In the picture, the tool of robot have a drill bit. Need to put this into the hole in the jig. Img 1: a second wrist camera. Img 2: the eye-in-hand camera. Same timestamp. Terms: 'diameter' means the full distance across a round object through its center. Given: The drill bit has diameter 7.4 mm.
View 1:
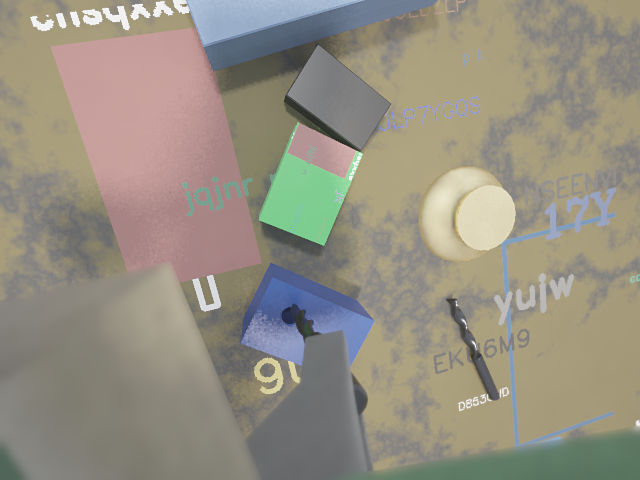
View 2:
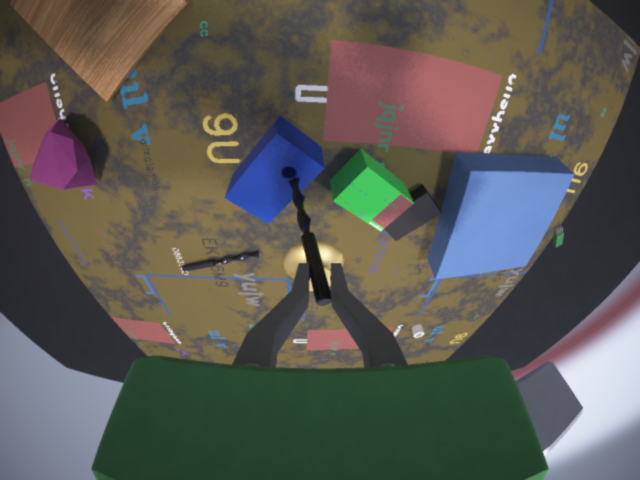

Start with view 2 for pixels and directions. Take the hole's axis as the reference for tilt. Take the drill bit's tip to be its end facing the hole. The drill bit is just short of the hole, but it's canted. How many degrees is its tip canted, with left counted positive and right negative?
+9°

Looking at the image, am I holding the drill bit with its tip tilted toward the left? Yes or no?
Yes

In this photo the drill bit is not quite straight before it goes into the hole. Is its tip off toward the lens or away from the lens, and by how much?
Toward the lens, 3°

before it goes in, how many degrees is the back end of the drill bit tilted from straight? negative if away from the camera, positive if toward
-3°

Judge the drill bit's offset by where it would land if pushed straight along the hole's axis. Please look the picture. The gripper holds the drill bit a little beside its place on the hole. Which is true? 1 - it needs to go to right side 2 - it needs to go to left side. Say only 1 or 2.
2

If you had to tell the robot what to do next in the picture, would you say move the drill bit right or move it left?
I'd say move it left.

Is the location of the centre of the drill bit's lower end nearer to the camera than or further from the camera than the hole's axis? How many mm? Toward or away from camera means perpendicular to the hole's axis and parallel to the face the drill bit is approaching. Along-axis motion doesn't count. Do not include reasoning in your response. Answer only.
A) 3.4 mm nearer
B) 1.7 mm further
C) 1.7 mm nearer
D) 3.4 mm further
D
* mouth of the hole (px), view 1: x=290, y=316
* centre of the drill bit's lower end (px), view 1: x=296, y=310
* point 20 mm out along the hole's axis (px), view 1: x=294, y=335
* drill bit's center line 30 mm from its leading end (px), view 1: x=306, y=327
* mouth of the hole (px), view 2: x=288, y=173
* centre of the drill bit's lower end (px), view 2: x=294, y=180
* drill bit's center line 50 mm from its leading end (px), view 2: x=308, y=238
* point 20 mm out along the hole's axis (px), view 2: x=287, y=191
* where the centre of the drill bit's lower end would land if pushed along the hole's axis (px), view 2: x=294, y=177
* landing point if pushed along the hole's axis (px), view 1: x=295, y=308
